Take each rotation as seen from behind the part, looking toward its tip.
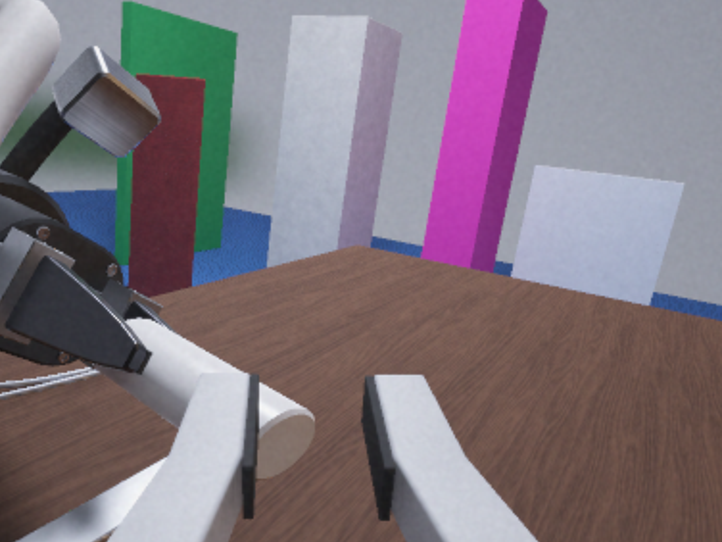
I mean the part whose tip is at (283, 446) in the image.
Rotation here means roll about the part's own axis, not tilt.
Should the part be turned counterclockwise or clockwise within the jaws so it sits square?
counterclockwise
